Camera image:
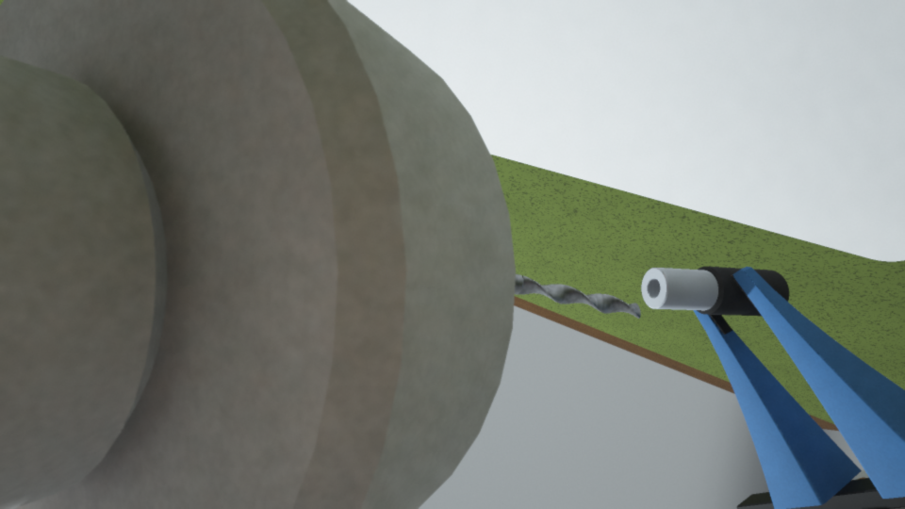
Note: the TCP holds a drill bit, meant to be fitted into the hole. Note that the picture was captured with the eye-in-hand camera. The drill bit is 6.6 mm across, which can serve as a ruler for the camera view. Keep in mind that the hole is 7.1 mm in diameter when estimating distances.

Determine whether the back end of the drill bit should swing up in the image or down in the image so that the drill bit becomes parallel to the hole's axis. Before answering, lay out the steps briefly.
Leading end at (637, 310)
30 mm back along its center line: (560, 293)
If it were straight, that would be at (558, 308)
The difference has a component of 14.6 px up in the image
At about 2.99 px/mm, that's 14.6 / 2.99 = 4.9 mm
Its back end leans asin(4.9 / 30) = 9° that way, so its leading end points down in the image
Answer: Down
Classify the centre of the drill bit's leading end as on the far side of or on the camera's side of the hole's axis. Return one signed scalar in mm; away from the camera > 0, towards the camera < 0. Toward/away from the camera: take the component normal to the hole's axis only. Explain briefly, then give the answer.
Leading end at (637, 310), hole at (653, 288)
Gap along the axis ≈ 9.7 mm
Pushed straight in, it lands at (661, 311)
Its miss has a component of 7.7 px towards the camera
Scale that way ≈ 1.79 px/mm
Offset = 7.7 / 1.79 = 4.3 mm
Answer: -4.3
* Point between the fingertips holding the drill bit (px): (477, 274)
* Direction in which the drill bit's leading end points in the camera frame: [0.95, 0.22, 0.23]
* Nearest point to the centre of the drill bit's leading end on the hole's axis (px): (630, 287)
